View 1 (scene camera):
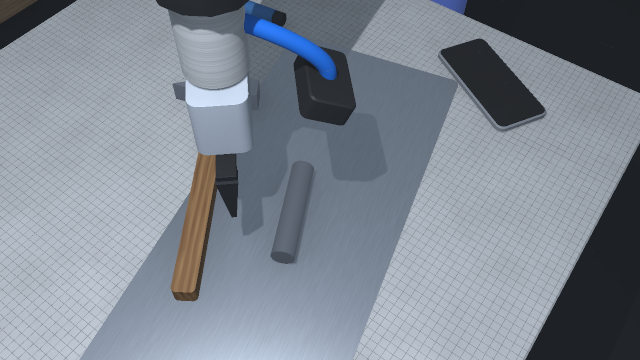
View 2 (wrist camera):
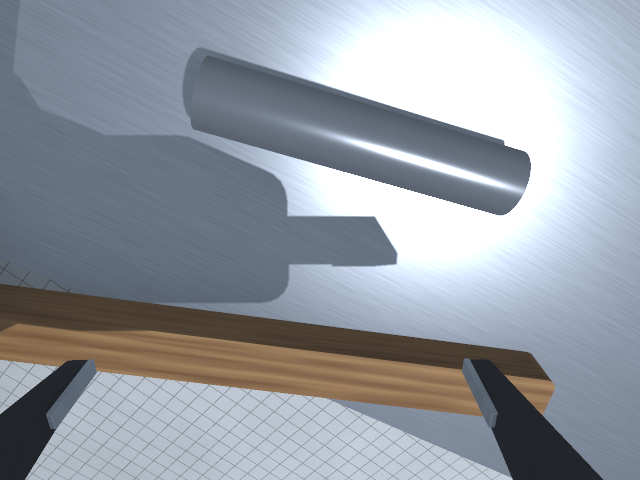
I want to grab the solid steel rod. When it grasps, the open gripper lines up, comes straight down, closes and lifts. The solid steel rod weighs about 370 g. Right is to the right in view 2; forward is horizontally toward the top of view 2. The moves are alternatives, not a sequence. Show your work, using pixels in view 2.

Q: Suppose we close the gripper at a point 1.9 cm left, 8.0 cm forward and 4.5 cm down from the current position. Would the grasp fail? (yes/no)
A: Open fingertips: (52, 59) and (388, 61)
Their height above the table: 1.5 cm
Way in: clear.
The fingers overlap it by 0.6 cm from their tips.
They only catch its edge, so the first finger pushes it aside.
Answer: yes

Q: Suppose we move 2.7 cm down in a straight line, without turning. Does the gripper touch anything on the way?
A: Path of the gripper's tip: (280, 365) to (286, 314)
Height above the table: 5.9 cm to 3.3 cm
Nothing is in the way.
Answer: No.
